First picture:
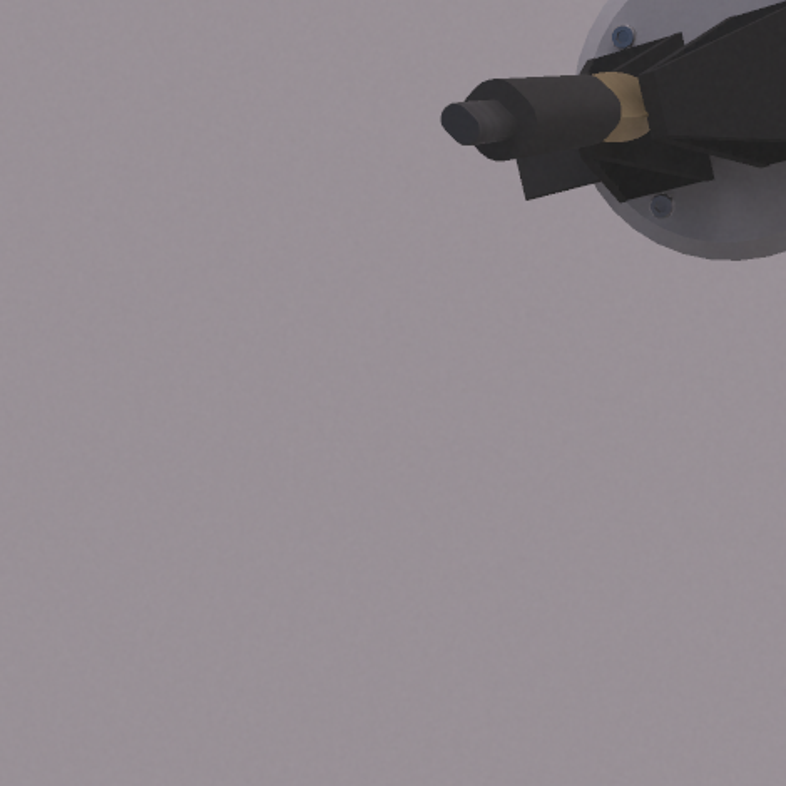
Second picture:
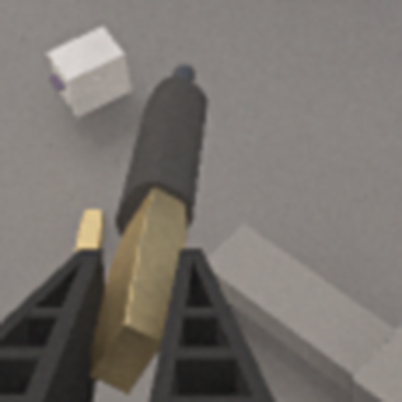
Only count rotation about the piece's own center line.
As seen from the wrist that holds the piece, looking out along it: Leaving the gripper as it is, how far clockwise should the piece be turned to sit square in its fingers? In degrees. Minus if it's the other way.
-32

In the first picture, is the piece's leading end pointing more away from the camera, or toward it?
toward

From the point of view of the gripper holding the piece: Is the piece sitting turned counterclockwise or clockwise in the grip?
clockwise

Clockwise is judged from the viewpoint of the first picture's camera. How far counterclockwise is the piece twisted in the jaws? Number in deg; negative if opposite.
32

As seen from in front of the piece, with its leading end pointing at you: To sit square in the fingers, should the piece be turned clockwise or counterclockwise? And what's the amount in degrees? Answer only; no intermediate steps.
clockwise, 32 deg

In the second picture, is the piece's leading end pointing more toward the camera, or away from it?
away
